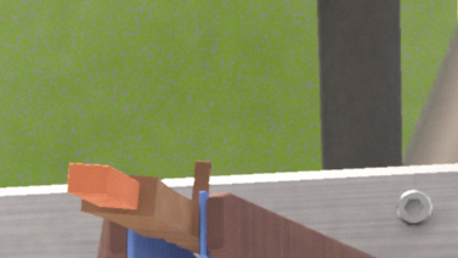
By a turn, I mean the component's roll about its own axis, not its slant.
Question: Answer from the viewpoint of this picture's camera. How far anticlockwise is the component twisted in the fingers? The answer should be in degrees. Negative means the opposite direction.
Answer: -7
